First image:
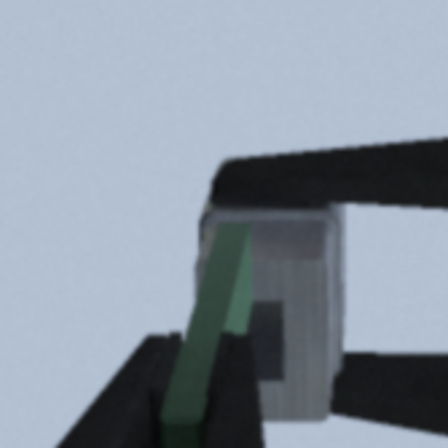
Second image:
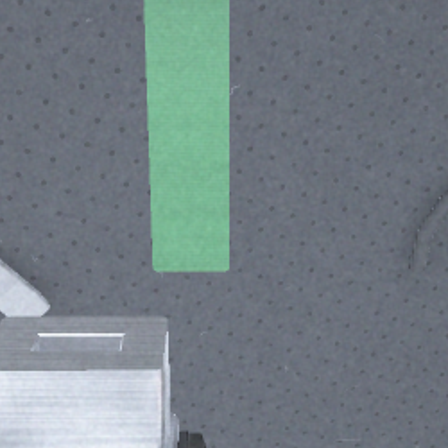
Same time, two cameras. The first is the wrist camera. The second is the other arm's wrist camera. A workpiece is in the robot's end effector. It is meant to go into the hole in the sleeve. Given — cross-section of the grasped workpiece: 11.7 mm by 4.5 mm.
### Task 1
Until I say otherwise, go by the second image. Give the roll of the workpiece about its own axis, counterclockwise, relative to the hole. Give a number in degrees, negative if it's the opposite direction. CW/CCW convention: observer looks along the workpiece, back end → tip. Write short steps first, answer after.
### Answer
Across its tip, its midline runs from (157,267) to (225,267)
Matched to the hole, that would run from (157,267) to (225,267)
So it's rolled about 0°
So: 0

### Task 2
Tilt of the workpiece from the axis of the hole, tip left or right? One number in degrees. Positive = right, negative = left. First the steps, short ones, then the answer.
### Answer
Tip at (191,267)
30 mm back along its center line: (188,69)
If it were straight, that would be at (188,69)
The difference has a component of 0.0 px left
At about 7.0 px/mm, that's 0.0 / 7.0 = 0.0 mm
Its back end leans asin(0.0 / 30) = 0° that way
So: 0

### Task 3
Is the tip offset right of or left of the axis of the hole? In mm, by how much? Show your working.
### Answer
Tip at (191,267), hole at (78,341)
Gap along the axis ≈ 11.5 mm
Pushed straight in, it lands at (192,335)
Its miss has a component of 114.0 px right
Scale that way ≈ 6.28 px/mm
Offset = 114.0 / 6.28 = 18.2 mm
So: 18.2 mm right

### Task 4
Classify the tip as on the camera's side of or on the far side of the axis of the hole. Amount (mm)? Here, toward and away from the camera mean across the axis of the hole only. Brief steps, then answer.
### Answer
The second image: tip at (191,267), hole at (78,341)
The first image: tip at (236,260), hole at (262,342)
Let g be the gap along the axis, d the offset away from the second image's camera, and s the offset to the right in the second image
s ≈ 18.2 mm
In the second image it looks 10.4 mm out along the axis: 0.91 g + 0.41 d - 0.02 s = 10.4
In the first image it looks -5.9 mm across the axis (right is positive): -0.96 d - 0.27 s = -5.9
Solving: g = 11.4 mm, d = 1.0 mm
So: 1.0 mm to the far side

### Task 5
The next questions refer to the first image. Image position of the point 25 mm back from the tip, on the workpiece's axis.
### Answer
(219,327)

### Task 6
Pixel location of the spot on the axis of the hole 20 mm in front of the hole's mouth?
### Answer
(252,397)

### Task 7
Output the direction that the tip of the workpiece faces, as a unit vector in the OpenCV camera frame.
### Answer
[-0.02, -0.36, 0.93]

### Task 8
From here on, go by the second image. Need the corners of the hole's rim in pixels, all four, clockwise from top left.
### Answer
(39,334), (122,333), (119,350), (33,350)

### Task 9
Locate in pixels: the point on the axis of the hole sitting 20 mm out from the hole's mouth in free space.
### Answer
(70,220)

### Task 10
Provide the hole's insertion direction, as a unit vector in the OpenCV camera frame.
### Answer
[0.00, 0.89, 0.46]

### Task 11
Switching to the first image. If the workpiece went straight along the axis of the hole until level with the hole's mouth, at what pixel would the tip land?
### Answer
(243,233)

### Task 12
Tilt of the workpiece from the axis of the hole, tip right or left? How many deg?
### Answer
0 degrees
